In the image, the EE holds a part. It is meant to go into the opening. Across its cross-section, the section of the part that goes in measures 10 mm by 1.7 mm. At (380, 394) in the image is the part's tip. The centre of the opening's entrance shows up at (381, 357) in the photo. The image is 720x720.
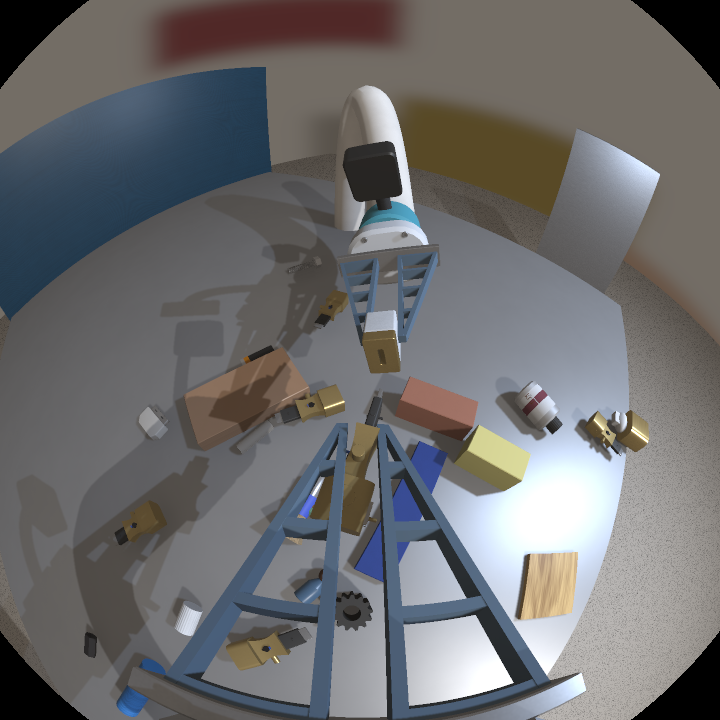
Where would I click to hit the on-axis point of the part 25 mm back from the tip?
(364, 443)
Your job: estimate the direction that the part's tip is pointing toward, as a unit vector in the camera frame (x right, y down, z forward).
[0.29, -0.73, 0.62]
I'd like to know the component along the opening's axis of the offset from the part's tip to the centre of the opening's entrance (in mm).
27.1
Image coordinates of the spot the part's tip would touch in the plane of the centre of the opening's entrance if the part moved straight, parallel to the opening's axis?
(383, 353)
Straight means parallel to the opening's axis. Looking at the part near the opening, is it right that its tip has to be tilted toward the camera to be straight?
No
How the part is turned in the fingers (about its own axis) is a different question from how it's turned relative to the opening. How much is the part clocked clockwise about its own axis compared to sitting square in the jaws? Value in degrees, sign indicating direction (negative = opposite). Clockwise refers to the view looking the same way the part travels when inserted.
-1
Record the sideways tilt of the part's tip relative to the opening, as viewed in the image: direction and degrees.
Right, 11°
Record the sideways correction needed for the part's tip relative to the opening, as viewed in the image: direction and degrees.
Left, 11°
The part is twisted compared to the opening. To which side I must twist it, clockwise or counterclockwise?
Counterclockwise
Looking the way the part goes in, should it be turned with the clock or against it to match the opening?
Against it
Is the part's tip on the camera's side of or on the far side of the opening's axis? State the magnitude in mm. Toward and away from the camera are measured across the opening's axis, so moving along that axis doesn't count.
3.3 mm to the camera's side
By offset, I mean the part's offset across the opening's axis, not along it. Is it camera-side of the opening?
Yes.
